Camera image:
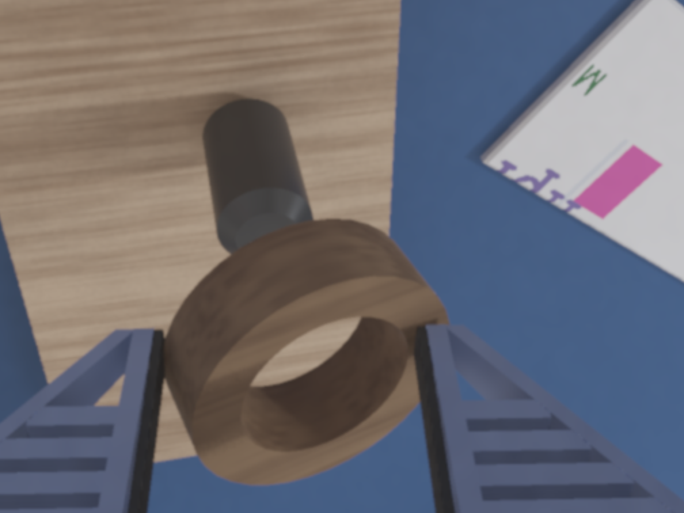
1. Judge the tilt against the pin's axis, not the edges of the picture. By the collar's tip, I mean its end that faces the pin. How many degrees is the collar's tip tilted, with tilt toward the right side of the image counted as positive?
-15°
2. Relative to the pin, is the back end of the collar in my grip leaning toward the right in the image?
Yes
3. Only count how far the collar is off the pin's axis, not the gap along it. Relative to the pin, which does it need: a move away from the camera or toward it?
away
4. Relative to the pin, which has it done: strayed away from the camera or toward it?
toward
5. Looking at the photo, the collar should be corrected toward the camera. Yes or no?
No
